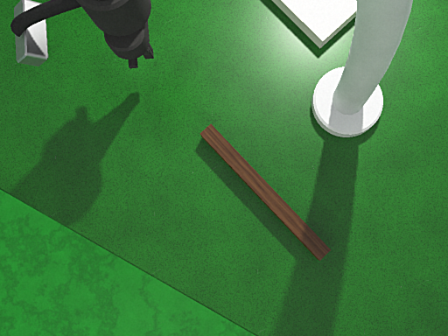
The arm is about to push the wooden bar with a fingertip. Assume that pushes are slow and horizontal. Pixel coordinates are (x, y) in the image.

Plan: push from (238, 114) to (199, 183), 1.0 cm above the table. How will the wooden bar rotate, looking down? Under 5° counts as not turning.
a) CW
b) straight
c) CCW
c
